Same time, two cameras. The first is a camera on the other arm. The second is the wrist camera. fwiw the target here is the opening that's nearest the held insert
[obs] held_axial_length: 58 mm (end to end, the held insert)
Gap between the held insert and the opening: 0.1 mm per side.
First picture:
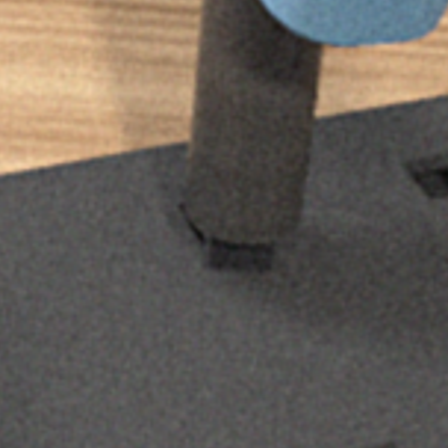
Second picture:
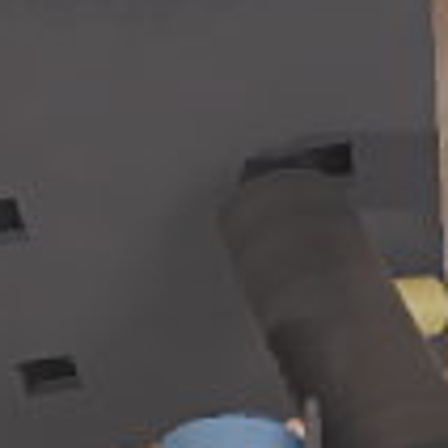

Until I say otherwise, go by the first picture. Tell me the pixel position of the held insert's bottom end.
(237, 253)
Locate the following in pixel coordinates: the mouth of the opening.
(218, 218)
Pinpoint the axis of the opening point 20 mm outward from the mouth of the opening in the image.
(249, 60)
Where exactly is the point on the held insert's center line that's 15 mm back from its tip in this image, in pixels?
(252, 117)
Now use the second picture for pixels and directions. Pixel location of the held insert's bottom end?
(265, 179)
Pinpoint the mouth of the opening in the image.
(324, 168)
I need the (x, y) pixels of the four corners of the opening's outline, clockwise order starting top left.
(291, 151), (351, 141), (356, 185), (297, 195)
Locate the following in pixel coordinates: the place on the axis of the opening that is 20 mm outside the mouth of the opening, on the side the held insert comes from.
(351, 303)
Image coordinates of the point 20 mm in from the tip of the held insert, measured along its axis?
(330, 310)
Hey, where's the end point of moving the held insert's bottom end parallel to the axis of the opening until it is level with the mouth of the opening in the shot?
(264, 172)
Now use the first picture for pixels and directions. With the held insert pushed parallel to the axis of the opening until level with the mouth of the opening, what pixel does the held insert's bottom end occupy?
(235, 261)
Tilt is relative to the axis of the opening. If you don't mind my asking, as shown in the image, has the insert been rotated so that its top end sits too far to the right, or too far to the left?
Its top end sits 4.8° too far to the left.
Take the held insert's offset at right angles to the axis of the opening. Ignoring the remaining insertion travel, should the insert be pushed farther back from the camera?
Yes.
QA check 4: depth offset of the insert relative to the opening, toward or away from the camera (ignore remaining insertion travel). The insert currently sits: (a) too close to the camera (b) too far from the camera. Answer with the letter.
a
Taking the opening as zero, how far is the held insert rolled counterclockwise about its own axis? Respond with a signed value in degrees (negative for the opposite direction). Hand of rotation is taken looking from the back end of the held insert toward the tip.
-20.8
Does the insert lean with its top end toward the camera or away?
away
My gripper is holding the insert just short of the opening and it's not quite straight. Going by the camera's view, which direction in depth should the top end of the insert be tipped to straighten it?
Toward the camera
